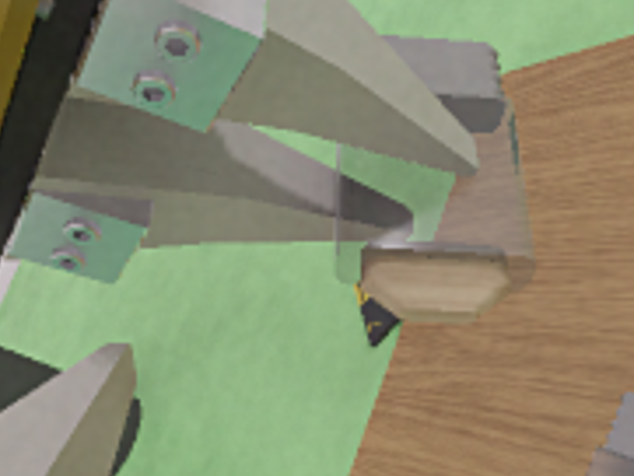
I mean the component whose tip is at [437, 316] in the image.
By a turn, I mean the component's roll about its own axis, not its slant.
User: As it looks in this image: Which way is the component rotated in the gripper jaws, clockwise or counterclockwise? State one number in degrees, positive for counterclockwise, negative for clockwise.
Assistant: +25
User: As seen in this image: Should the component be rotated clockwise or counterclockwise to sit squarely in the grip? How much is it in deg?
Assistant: 25° clockwise
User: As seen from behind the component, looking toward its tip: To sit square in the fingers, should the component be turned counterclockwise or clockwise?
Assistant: Counterclockwise
